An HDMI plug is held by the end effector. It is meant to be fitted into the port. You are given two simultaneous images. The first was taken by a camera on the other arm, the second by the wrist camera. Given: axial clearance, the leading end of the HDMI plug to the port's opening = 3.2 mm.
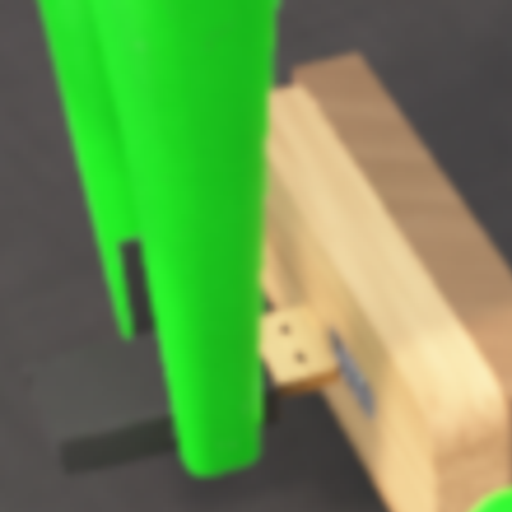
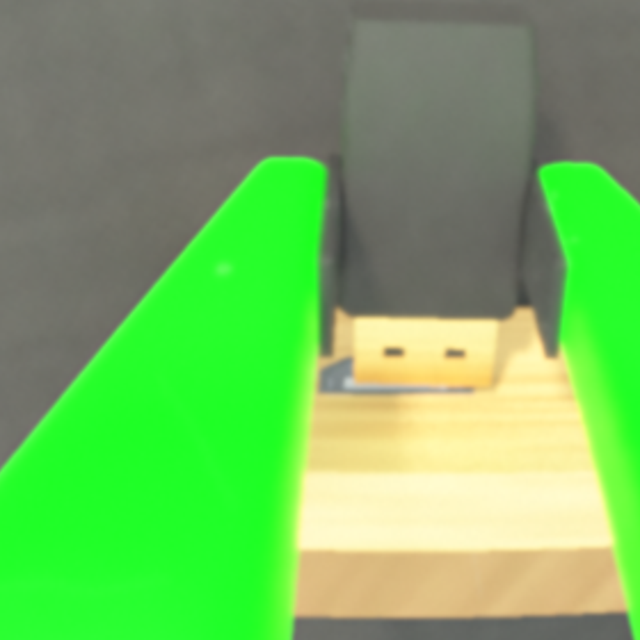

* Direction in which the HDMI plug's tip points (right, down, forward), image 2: [-0.02, 0.90, 0.43]
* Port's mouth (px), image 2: x=395, y=375
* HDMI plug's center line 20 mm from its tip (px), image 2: x=432, y=203
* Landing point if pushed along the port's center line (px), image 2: x=420, y=398
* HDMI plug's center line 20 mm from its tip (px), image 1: x=182, y=384
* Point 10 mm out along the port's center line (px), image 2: x=398, y=298
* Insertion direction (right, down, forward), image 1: [0.91, -0.29, 0.31]
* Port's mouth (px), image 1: x=353, y=376
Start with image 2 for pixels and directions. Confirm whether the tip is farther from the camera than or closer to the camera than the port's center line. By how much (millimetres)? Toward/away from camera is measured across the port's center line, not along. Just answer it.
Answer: 4.0 mm closer
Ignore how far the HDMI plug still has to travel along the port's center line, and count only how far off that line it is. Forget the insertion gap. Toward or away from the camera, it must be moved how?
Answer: Away from the camera
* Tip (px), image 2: x=421, y=374
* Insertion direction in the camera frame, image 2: [-0.01, 0.91, 0.42]
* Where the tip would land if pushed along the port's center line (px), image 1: x=344, y=342
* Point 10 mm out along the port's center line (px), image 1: x=284, y=395
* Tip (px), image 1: x=323, y=348
